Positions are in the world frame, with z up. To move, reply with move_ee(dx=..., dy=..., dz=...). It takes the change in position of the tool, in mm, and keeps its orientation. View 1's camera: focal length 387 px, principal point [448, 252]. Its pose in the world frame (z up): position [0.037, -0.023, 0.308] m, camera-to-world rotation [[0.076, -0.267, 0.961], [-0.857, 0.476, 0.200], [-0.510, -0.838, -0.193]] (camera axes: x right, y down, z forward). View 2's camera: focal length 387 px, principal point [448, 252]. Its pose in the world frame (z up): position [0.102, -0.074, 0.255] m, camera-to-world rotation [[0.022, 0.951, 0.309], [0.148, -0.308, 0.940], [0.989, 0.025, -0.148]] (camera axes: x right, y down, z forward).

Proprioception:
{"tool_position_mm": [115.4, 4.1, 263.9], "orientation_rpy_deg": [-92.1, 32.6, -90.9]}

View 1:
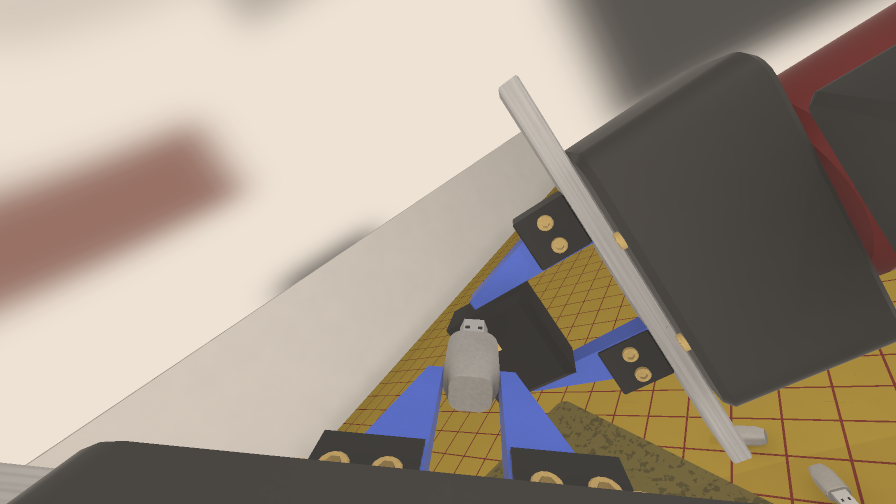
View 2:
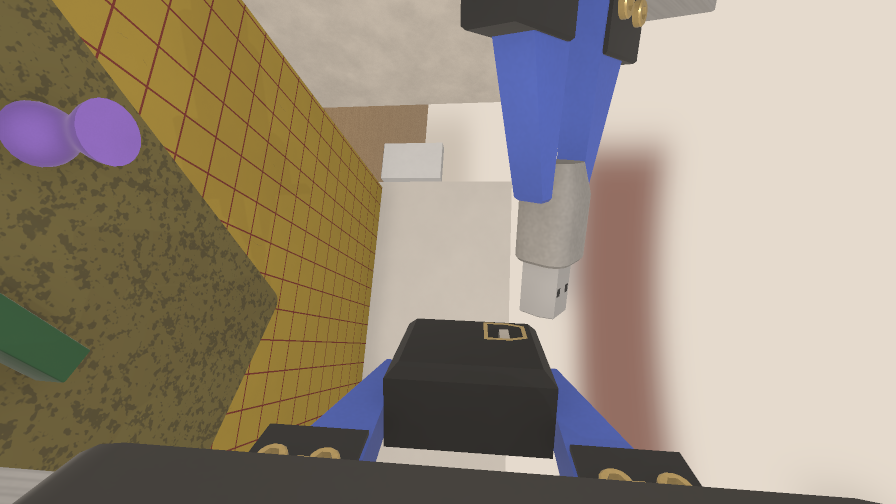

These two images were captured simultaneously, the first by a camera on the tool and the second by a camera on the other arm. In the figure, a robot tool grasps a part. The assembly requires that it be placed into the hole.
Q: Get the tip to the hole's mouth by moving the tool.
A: move_ee(dx=7.2, dy=2.5, dz=-8.2)

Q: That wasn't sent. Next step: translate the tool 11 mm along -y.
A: move_ee(dx=0.0, dy=-11.0, dz=0.0)

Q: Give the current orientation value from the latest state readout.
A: [-92.1, 32.6, -90.9]
